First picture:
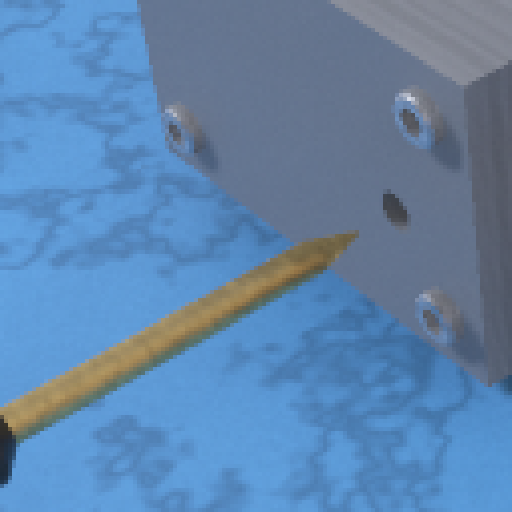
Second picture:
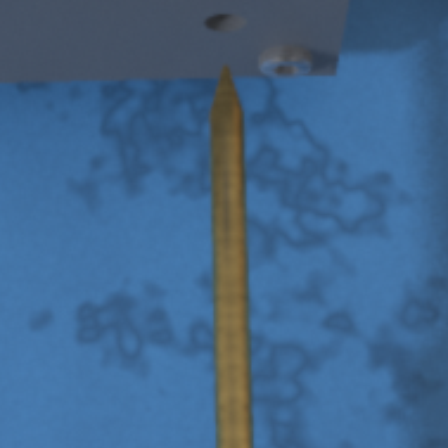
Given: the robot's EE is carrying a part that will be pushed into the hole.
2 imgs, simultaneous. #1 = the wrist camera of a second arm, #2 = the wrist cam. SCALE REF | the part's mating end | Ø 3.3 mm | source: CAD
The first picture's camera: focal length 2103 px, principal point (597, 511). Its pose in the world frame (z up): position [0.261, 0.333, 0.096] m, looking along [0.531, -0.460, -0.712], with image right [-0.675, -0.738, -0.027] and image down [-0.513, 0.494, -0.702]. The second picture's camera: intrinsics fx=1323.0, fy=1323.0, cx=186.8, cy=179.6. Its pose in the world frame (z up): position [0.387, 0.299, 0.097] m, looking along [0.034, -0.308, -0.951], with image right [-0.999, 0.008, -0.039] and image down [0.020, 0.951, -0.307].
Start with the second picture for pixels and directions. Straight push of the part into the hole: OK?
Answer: Yes. It's lined up and straight, so push it straight in.
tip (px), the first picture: (356, 233)
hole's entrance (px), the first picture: (396, 212)
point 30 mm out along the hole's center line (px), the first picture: (115, 366)
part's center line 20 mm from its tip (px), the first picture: (170, 336)
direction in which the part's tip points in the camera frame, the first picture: [0.73, -0.50, 0.46]
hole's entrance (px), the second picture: (225, 22)
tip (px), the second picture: (225, 65)
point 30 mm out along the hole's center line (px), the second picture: (231, 331)
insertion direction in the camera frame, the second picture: [-0.01, -0.95, 0.31]
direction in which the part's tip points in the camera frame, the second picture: [-0.01, -0.95, 0.31]
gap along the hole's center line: 4 mm
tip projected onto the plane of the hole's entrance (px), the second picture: (224, 22)
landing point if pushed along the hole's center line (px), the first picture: (395, 211)
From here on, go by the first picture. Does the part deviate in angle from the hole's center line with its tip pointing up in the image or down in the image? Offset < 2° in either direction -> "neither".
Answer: neither
